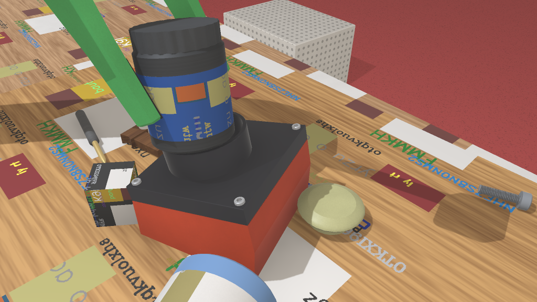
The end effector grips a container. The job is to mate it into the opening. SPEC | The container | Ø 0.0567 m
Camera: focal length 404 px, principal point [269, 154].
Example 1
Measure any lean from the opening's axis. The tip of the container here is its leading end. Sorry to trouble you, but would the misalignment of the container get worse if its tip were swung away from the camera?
No
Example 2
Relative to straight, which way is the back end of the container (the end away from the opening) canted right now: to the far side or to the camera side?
Far side
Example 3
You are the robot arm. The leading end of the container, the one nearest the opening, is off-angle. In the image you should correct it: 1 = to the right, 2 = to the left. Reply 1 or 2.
1
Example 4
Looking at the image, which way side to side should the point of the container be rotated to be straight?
Right
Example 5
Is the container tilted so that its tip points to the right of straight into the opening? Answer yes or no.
no
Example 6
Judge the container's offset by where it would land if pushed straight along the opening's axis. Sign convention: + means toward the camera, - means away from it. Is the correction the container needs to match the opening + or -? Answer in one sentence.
The correction is -.
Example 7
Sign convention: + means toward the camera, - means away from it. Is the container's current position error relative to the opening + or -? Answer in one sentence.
The error is +.
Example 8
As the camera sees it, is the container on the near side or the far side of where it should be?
the near side
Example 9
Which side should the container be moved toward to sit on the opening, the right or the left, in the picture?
right
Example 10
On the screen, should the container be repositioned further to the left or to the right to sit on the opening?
It should be repositioned further to the right.
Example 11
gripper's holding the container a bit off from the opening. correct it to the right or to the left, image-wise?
to the right
